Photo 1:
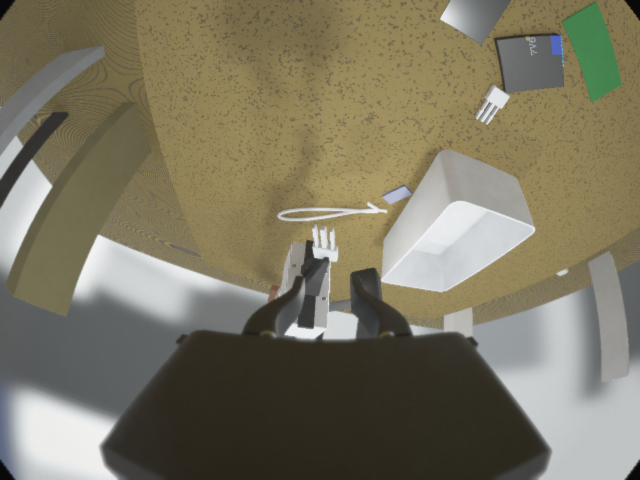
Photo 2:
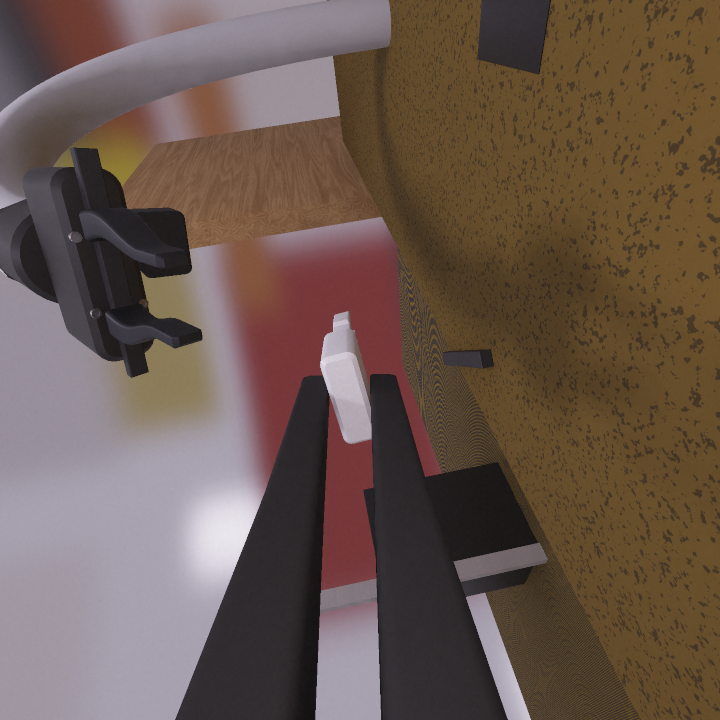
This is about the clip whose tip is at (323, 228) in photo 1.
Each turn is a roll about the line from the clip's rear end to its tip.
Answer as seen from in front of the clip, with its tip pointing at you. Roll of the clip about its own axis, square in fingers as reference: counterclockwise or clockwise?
clockwise

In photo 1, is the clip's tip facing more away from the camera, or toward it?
toward
